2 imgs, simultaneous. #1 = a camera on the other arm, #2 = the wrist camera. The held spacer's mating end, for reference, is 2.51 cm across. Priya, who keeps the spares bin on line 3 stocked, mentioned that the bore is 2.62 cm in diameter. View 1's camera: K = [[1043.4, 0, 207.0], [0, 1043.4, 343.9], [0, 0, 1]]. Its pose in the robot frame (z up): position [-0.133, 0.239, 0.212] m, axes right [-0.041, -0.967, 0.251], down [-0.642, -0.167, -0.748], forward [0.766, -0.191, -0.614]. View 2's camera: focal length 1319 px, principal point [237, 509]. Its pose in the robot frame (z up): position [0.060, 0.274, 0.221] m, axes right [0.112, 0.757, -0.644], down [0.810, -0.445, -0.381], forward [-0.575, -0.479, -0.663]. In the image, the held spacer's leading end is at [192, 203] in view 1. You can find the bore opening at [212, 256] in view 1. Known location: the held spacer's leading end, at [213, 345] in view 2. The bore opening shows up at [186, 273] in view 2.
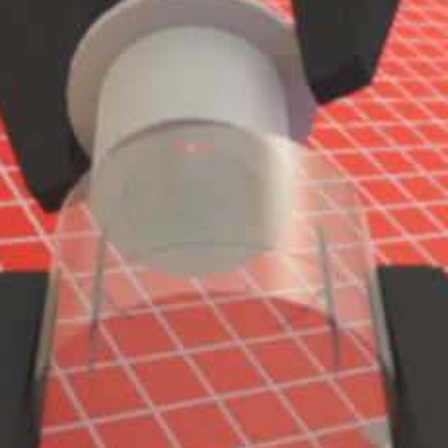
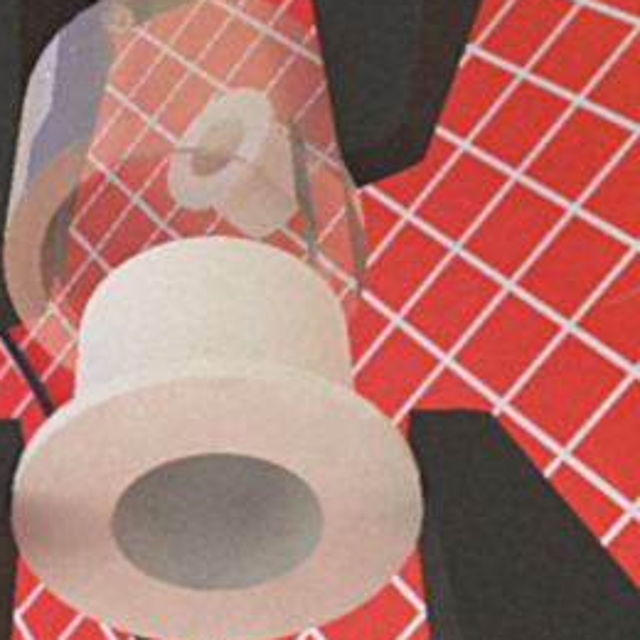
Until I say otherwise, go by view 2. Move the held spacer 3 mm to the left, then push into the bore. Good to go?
Yes. It's already straight, so go ahead.
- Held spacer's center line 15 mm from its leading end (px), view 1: [192, 130]
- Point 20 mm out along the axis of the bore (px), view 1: [210, 150]
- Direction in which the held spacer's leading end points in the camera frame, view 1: [0.01, 0.73, -0.68]
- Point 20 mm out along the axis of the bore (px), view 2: [186, 415]
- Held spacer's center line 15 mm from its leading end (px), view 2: [216, 461]
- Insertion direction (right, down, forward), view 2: [-0.03, -0.75, 0.66]
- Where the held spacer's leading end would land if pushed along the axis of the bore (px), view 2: [212, 272]
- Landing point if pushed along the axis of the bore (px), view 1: [192, 263]
